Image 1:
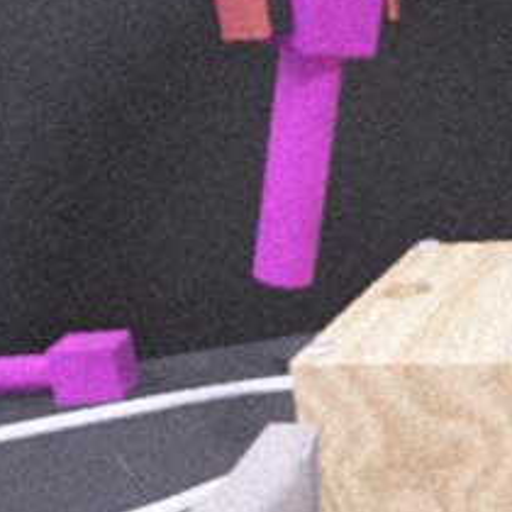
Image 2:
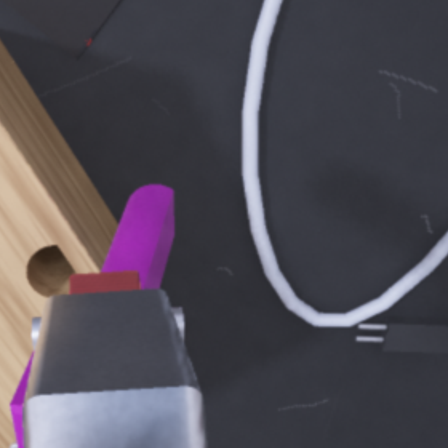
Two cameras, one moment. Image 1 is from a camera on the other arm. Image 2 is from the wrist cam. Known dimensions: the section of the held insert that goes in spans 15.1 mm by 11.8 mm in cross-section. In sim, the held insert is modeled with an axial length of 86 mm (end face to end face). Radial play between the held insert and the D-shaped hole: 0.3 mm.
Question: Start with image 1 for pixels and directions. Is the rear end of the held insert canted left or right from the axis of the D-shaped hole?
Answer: Right
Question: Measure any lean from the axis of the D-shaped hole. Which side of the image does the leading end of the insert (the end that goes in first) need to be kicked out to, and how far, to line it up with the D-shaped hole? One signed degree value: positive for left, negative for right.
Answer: -15.2°
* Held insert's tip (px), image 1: (282, 279)
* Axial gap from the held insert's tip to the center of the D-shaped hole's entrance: 4.7 mm
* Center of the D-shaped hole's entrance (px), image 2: (55, 272)
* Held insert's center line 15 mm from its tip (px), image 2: (147, 241)
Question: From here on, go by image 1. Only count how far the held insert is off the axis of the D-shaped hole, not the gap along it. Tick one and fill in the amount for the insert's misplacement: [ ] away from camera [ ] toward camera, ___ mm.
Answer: Away from camera, 8.8 mm
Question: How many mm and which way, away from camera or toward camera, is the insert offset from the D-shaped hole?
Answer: 8.8 mm away from the camera.
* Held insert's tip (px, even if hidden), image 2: (157, 210)
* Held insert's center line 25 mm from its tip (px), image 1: (294, 187)
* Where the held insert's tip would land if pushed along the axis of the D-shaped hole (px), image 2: (155, 203)
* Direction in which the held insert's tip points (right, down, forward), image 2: [0.23, -0.61, 0.76]
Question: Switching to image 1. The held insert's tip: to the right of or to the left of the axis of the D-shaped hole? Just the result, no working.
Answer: Left
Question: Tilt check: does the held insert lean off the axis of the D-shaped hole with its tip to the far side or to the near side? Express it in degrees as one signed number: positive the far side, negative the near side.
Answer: 5.6
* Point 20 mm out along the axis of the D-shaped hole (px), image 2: (53, 307)
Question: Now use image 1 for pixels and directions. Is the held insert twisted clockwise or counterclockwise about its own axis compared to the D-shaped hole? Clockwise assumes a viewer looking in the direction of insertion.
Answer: Clockwise
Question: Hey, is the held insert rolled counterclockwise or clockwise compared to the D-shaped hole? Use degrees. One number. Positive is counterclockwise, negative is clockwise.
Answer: -27.7
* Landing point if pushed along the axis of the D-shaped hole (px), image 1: (285, 296)
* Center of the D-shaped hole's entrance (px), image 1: (403, 290)
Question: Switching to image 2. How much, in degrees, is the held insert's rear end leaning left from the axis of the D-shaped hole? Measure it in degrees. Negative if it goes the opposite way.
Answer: 14.2
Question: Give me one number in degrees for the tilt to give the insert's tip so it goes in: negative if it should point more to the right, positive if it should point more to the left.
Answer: +14.2°
